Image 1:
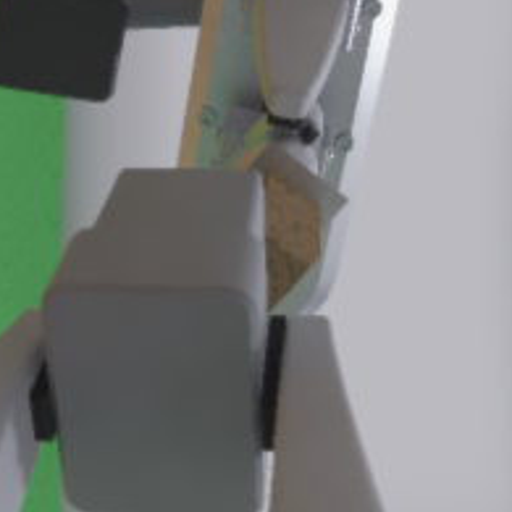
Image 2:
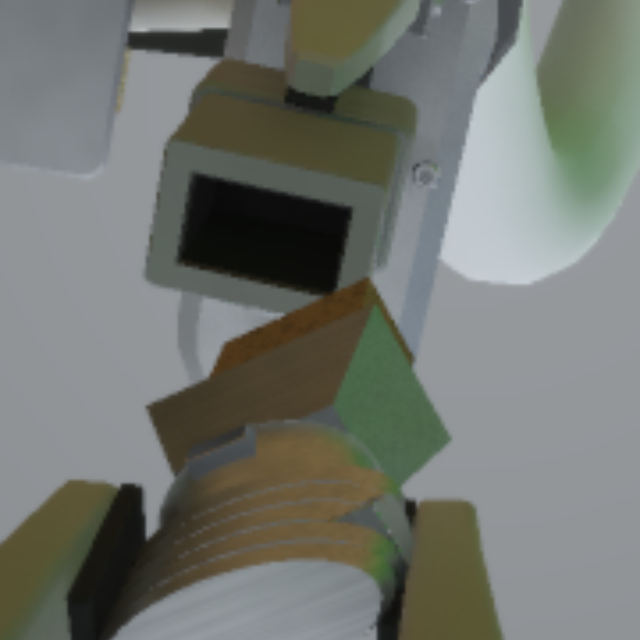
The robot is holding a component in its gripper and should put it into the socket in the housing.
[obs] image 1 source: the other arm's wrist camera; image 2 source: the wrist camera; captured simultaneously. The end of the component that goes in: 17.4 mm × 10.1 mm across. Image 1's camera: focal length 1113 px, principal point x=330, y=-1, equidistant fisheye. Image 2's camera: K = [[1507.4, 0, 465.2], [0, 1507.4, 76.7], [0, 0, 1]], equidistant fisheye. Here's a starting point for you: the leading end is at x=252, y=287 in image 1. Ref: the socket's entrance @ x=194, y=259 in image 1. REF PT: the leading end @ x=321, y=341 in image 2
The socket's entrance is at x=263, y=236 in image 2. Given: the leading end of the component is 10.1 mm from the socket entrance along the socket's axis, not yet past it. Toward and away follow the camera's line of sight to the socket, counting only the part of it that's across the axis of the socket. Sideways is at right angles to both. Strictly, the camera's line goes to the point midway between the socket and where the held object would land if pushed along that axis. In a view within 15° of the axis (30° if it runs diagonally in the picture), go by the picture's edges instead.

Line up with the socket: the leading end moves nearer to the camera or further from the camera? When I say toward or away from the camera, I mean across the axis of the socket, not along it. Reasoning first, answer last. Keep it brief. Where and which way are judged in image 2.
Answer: Image 2: leading end at x=321, y=341, socket at x=263, y=236
Image 1: leading end at x=252, y=287, socket at x=194, y=259
Let g be the gap along the axis, d the offset away from image 2's camera, and s the offset to the right in image 2
s ≈ 9.9 mm
In image 2 it looks 7.6 mm out along the axis: 0.35 g + 0.93 d - 0.08 s = 7.6
In image 1 it looks 8.8 mm across the axis (right is positive): 0.91 d + 0.41 s = 8.8
Solving: g = 10.1 mm, d = 5.2 mm
Final answer: nearer

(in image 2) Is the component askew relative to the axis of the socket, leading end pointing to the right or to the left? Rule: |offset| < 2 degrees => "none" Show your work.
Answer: Leading end at x=321, y=341
50 mm back along its center line: x=250, y=588
If it were straight, that would be at x=250, y=588
The difference has a component of 0.0 px to the right
At about 13.09 px/mm, that's 0.0 / 13.09 = 0.0 mm
Its tail end leans asin(0.0 / 50) = 0° that way
Final answer: none

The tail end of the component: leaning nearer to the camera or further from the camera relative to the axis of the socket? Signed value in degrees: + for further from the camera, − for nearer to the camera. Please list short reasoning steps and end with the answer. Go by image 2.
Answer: If it were straight, the component would be seen about 24° from end-on
It's seen about 24° from end-on
Its tail end leans 24 - 24 = 0°
Final answer: 0

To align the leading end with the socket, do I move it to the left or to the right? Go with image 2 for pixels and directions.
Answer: left

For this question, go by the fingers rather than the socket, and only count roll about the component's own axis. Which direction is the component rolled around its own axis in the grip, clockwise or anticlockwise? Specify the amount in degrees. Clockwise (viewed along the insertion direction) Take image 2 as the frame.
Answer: 28 degrees anticlockwise

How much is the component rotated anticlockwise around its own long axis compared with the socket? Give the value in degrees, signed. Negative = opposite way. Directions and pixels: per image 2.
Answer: 39

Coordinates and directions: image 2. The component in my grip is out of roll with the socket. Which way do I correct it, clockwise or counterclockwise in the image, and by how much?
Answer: Clockwise, by 39°.
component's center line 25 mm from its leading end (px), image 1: x=262, y=216
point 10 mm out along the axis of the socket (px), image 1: x=202, y=228
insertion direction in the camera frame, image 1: [0.00, 0.21, -0.98]
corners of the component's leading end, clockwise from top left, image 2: x=241, y=335, x=363, y=278, x=401, y=347, x=280, y=401
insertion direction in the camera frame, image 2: [0.02, -0.22, 0.98]
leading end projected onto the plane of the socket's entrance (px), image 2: x=331, y=307
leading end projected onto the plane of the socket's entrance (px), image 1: x=247, y=322

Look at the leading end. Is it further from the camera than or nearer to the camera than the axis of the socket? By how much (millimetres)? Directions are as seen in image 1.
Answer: 7.5 mm further
